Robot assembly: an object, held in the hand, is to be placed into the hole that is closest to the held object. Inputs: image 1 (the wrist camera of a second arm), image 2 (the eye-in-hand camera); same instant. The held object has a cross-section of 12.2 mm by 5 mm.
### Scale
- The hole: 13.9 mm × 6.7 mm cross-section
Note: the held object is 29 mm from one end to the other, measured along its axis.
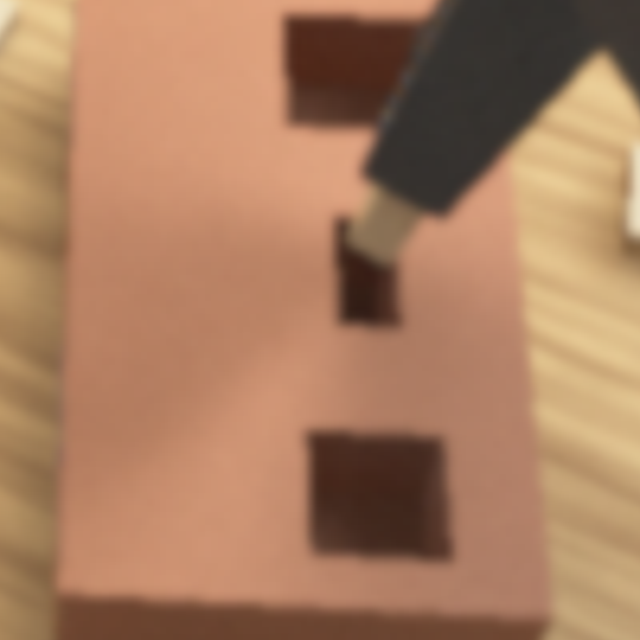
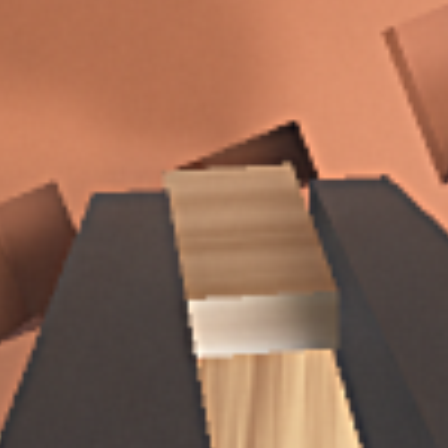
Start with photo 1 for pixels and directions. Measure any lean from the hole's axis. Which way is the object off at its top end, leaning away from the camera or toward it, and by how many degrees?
Away from the camera, 14°

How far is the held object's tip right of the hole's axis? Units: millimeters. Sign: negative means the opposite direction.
0.2

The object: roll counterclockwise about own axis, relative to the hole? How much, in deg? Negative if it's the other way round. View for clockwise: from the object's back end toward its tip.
-22

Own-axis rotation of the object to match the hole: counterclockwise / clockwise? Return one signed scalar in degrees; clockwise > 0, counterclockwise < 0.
-22

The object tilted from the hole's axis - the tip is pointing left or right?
Left

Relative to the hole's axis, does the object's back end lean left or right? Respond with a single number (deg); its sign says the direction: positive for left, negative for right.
-15

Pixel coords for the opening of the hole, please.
(366, 271)

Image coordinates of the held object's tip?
(383, 216)

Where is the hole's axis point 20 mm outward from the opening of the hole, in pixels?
(394, 163)

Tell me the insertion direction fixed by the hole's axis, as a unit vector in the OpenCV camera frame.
[0.02, 0.58, 0.82]

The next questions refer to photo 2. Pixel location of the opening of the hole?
(245, 176)

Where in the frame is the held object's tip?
(227, 192)

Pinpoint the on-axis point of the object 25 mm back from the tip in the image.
(254, 305)

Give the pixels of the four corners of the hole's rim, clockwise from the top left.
(171, 170), (296, 119), (321, 181), (196, 230)

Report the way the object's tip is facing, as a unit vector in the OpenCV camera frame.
[-0.04, -0.44, 0.90]

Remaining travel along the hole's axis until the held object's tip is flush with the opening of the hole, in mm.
10.5 mm

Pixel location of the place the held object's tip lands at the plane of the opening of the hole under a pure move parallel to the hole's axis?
(246, 178)

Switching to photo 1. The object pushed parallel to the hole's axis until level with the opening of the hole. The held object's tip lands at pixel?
(369, 271)

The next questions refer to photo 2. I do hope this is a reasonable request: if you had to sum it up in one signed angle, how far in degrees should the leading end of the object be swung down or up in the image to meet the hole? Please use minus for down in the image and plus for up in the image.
-13°

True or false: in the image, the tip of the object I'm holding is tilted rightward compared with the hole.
False

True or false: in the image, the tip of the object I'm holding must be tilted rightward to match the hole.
True
